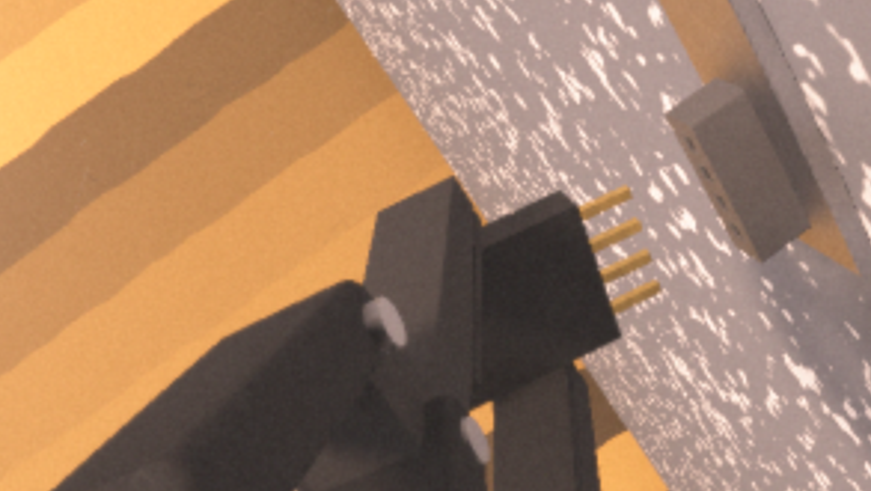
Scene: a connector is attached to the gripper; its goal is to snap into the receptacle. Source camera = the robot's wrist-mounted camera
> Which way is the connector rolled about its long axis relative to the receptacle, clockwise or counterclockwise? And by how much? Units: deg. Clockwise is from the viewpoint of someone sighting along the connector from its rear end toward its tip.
3° clockwise
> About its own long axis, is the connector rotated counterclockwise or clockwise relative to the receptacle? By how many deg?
3° clockwise
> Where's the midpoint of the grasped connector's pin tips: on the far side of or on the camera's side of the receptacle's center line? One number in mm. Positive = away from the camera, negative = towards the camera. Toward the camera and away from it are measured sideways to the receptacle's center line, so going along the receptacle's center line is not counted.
-0.4
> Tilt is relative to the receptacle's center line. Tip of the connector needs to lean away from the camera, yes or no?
No
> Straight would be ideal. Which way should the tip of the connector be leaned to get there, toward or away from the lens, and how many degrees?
Toward the lens, 5°
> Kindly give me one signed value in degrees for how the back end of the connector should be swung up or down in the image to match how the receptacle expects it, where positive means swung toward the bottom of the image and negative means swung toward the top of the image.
+9°
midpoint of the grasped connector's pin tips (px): (644, 239)
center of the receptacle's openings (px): (713, 189)
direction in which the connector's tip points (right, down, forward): [0.90, -0.42, 0.13]
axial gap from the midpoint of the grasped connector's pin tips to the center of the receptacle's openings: 12.1 mm
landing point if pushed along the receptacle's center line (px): (714, 189)
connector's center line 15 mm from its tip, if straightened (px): (554, 303)
